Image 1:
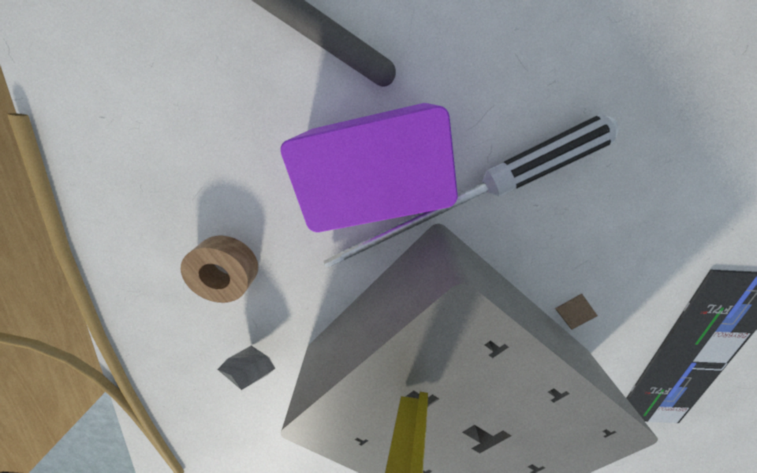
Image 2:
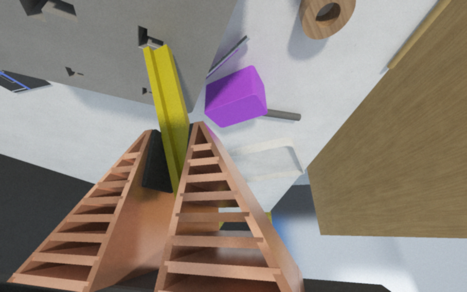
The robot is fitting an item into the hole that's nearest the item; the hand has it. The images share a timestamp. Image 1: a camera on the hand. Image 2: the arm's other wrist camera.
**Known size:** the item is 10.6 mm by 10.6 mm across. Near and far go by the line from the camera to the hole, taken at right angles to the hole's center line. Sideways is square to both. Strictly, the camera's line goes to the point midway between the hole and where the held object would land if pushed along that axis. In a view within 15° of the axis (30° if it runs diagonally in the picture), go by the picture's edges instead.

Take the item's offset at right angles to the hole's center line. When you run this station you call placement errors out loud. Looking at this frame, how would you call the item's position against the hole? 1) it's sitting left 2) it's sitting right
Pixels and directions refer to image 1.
1

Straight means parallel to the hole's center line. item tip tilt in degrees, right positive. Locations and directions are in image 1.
9

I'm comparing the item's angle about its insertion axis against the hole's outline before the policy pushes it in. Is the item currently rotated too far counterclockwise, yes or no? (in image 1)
Yes.

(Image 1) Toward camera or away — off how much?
3.8 mm toward the camera.

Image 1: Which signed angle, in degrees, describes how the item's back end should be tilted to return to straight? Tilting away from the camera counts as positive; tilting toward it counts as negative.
+17°

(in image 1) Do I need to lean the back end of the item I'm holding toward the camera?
No.

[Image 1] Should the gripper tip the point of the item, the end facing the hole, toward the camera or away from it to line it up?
Toward the camera
